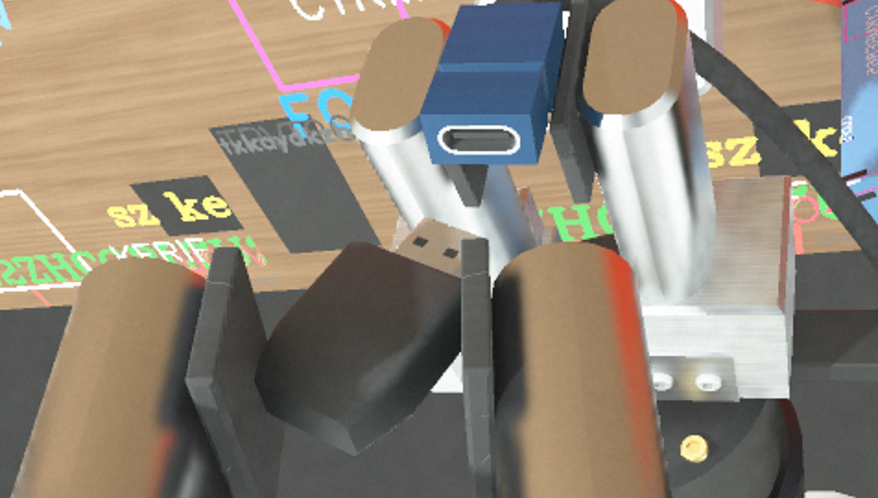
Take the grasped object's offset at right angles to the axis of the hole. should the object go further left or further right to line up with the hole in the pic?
further left
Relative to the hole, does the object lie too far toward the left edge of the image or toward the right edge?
It lies too far toward the right edge.
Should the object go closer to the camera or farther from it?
Farther
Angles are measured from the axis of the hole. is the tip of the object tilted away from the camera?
no
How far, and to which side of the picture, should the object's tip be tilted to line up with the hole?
19° to the left
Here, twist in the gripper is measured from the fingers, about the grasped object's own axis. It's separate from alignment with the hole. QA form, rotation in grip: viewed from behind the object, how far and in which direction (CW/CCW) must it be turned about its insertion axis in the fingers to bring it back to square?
8° CW
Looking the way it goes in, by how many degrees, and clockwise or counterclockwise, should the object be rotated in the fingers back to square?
It should be rotated 8° clockwise back to square.
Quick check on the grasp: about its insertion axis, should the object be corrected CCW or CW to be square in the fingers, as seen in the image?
CW
